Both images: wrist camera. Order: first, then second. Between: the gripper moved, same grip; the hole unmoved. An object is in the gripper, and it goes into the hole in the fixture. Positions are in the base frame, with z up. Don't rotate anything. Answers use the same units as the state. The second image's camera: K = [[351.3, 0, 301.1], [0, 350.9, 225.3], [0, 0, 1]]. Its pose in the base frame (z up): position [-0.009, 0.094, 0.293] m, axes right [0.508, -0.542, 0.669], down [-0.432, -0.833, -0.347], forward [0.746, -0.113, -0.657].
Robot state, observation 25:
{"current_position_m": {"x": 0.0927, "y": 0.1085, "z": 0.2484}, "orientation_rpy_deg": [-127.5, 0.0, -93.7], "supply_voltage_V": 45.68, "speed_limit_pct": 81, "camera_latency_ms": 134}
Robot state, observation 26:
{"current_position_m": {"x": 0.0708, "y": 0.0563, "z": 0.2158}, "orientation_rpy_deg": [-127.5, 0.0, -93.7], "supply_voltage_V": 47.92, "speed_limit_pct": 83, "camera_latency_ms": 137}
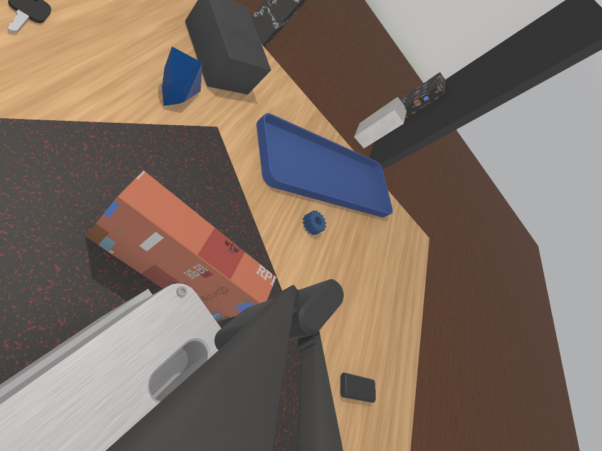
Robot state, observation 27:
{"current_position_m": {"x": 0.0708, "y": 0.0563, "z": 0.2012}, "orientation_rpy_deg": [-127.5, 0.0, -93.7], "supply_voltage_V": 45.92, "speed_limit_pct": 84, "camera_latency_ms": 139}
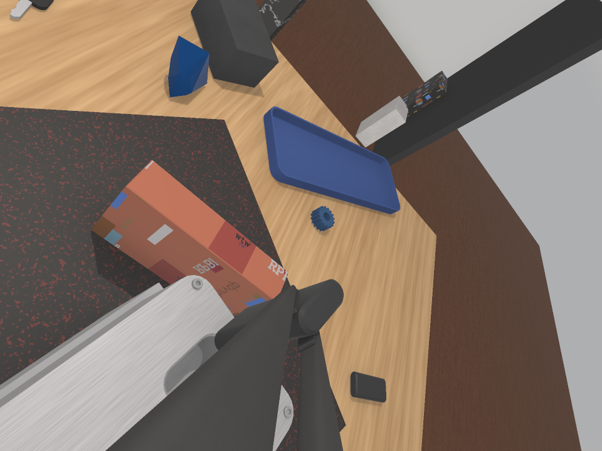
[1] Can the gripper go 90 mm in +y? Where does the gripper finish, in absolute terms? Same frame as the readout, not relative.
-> {"x": 0.0708, "y": 0.1463, "z": 0.2012}
